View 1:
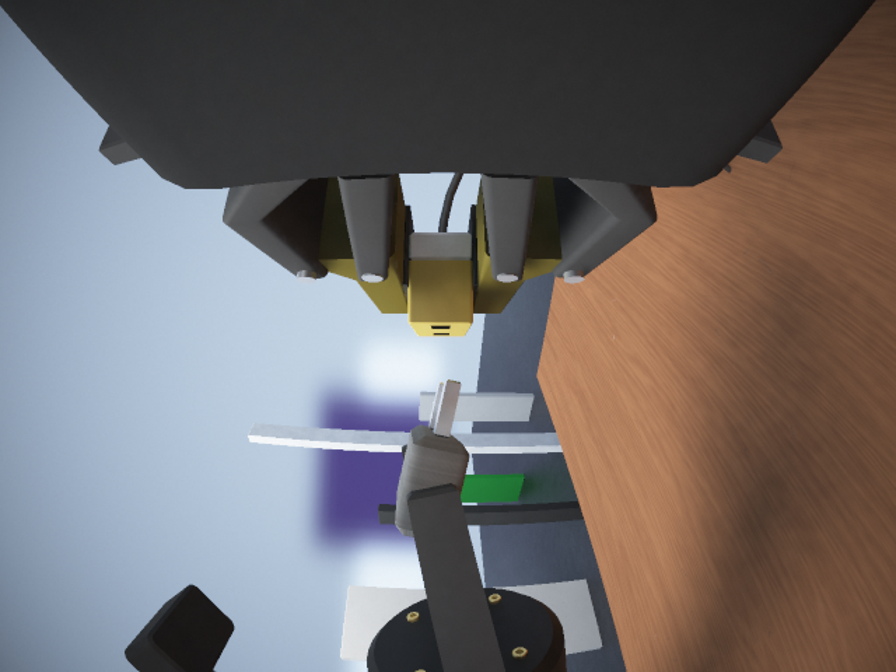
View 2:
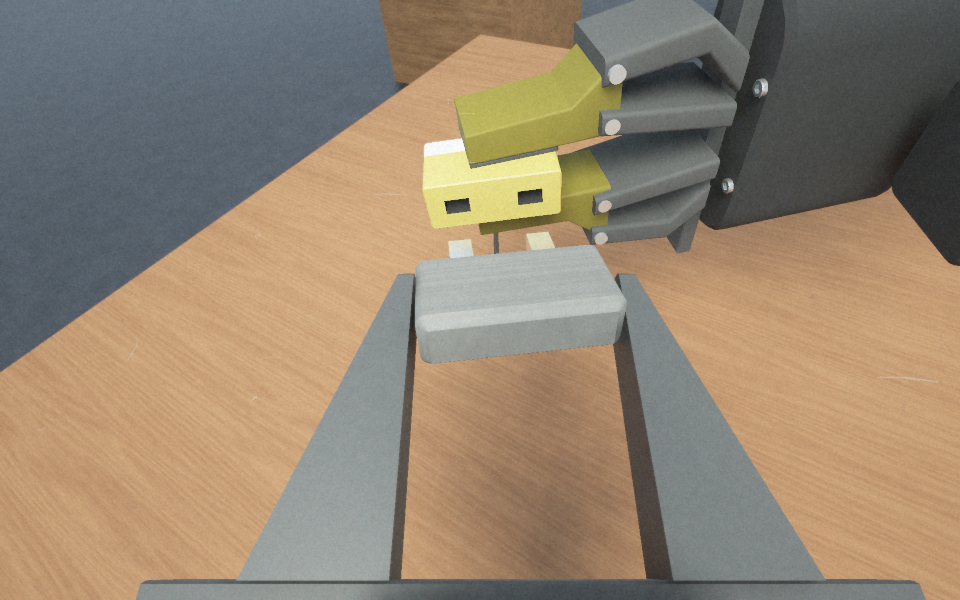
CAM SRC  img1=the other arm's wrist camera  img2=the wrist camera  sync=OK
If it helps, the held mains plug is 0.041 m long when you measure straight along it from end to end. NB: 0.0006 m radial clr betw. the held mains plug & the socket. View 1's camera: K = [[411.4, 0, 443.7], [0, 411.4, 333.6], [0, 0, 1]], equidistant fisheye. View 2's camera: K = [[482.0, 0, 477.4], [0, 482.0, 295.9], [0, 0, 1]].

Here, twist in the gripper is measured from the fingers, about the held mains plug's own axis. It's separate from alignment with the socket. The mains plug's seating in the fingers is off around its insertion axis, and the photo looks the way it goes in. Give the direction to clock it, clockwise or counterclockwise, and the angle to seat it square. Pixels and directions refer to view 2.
clockwise, 3°
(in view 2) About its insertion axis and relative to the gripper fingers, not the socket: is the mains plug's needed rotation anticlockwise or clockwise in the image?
clockwise
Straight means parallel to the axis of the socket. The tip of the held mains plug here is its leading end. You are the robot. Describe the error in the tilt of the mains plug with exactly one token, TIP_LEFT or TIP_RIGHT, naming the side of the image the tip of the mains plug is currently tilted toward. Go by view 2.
TIP_LEFT
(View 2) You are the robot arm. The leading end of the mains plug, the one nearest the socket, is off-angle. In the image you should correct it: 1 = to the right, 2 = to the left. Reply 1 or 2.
1
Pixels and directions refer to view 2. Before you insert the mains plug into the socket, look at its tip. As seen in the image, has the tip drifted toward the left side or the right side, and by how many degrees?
The left side, 5 degrees
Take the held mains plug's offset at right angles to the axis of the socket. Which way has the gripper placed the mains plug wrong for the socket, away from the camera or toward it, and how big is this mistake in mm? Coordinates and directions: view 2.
Away from the camera, 2.2 mm.
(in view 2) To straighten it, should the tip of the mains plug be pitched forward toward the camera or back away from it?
The tip should be pitched forward toward the camera.
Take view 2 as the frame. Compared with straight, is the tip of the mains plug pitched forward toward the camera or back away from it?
The tip is pitched back away from the camera.
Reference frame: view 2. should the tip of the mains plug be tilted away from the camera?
no
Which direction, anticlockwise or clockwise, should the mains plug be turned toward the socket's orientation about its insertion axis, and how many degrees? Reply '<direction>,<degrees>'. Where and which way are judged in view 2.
anticlockwise,5
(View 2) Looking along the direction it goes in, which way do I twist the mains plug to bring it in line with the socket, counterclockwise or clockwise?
Twist it 5° counterclockwise.
